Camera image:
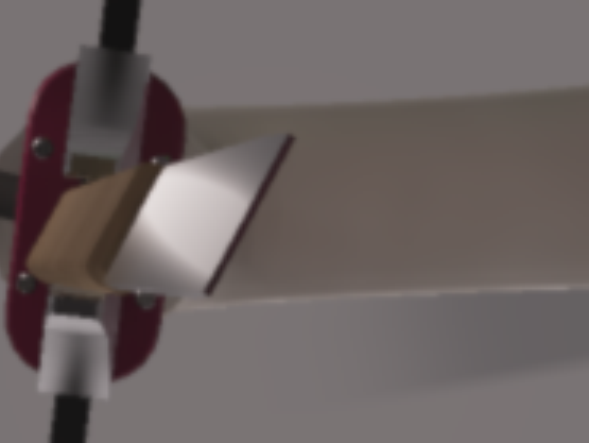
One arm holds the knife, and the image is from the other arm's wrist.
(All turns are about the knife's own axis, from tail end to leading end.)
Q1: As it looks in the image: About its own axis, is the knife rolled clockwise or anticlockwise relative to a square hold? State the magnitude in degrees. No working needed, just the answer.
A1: clockwise, 22°
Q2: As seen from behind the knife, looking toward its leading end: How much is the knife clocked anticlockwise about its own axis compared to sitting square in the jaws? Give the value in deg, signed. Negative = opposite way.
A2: 22
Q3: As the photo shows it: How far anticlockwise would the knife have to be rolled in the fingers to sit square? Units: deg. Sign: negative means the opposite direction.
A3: 22
